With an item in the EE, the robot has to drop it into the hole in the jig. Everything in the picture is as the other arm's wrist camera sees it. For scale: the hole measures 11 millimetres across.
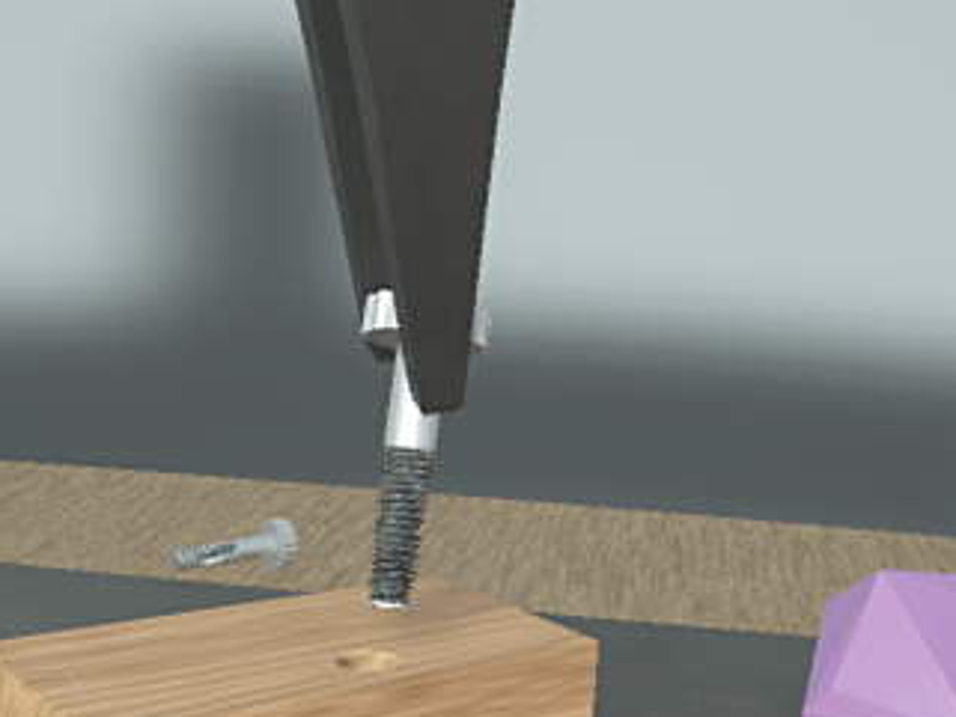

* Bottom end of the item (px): [388, 607]
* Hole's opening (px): [369, 661]
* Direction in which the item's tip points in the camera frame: [-0.13, 0.99, -0.07]
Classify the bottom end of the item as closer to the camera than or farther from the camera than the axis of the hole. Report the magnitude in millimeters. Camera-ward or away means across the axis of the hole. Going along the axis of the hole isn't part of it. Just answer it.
2 mm farther
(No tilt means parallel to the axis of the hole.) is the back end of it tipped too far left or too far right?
right
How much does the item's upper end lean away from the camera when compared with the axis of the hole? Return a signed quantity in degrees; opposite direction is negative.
+18
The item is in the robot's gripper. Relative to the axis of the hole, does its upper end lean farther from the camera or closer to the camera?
Farther
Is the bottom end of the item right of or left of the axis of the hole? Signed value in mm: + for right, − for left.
+3
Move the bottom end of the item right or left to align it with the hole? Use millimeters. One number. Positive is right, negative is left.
-3
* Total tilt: 19°
